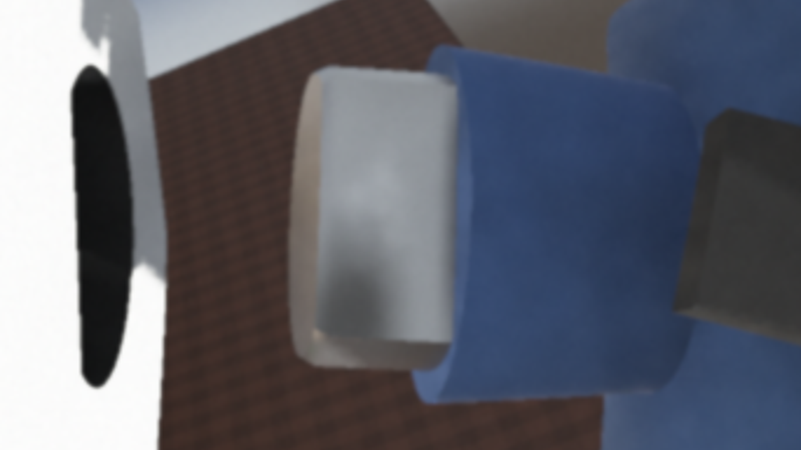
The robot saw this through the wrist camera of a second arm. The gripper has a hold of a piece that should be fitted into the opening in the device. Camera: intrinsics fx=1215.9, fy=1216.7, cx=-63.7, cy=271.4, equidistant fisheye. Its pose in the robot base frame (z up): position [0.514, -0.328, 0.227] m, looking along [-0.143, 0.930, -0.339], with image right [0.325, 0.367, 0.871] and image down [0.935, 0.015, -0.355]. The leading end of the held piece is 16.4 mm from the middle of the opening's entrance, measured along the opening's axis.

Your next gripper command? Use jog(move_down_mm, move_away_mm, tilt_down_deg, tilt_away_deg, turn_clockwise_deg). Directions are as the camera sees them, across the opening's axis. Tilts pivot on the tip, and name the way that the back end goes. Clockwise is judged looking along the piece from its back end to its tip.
jog(0.6, -7.4, -4, -12, -11)
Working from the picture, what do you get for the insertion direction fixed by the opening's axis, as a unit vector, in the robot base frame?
[-0.35, 0.00, -0.94]
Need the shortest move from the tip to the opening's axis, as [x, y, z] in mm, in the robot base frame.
[1.0, -7.3, -0.4]
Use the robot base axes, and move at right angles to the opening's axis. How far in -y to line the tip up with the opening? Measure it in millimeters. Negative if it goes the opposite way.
7
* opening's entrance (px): [99, 226]
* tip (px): [307, 215]
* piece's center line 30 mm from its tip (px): [633, 235]
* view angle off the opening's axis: 76.2°
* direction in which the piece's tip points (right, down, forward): [-0.99, -0.05, 0.16]
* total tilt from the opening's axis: 12.6°
